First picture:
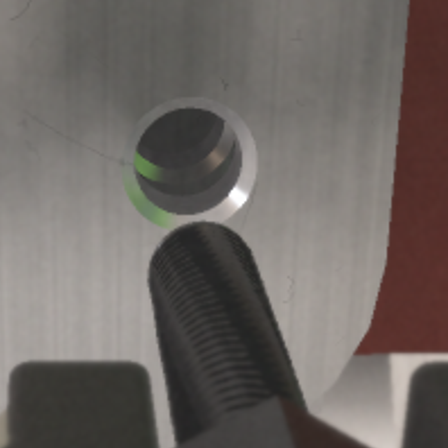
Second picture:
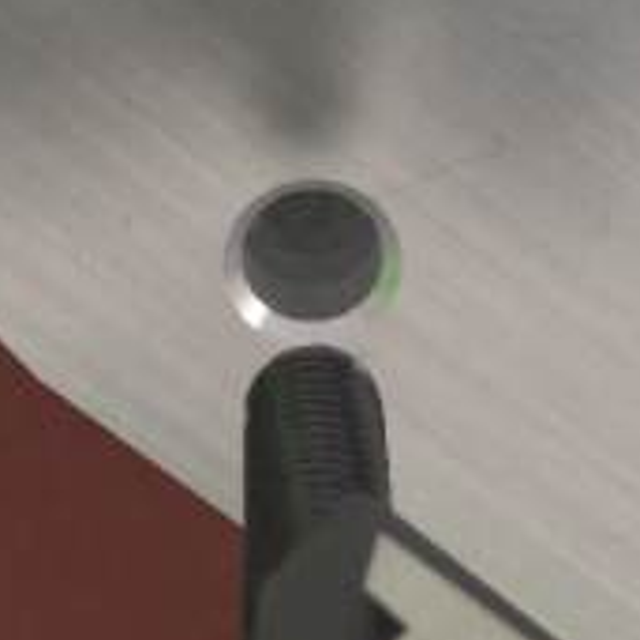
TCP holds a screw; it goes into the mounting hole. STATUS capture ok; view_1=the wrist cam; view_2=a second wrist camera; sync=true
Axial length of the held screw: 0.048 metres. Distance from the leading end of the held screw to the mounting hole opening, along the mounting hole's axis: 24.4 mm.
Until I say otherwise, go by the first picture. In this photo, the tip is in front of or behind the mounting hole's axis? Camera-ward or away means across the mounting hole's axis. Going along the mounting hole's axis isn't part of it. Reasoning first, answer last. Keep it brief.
The first picture: tip at (200, 270), mounting hole at (189, 165)
The second picture: tip at (313, 405), mounting hole at (312, 263)
Let g be the gap along the axis, d the offset away from the first picture's camera, and s the offset to the right in the first picture
s ≈ -1.4 mm
In the first picture it looks 7.5 mm out along the axis: 0.27 g + 0.96 d + 0.02 s = 7.5
In the second picture it looks 8.0 mm out along the axis: 0.39 g - 0.39 d + 0.83 s = 8.0
Solving: g = 24.5 mm, d = 1.0 mm
Answer: behind

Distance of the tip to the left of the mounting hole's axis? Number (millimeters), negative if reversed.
1.4

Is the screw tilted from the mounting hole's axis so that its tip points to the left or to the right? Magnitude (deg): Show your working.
Tip at (200, 270)
20 mm back along its center line: (227, 373)
If it were straight, that would be at (227, 373)
The difference has a component of 0.0 px to the left
At about 16.16 px/mm, that's 0.0 / 16.16 = 0.0 mm
Its back end leans asin(0.0 / 20) = 0° that way
Answer: 0°
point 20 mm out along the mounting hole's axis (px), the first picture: (209, 234)
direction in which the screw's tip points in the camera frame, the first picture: [0.00, -0.47, 0.89]
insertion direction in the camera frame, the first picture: [0.00, -0.47, 0.89]
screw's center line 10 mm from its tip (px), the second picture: (317, 489)
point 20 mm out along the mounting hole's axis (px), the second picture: (319, 397)
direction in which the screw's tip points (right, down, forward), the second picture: [-0.03, -0.30, 0.95]
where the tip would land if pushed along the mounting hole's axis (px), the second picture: (306, 240)
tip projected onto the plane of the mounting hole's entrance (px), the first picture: (177, 181)
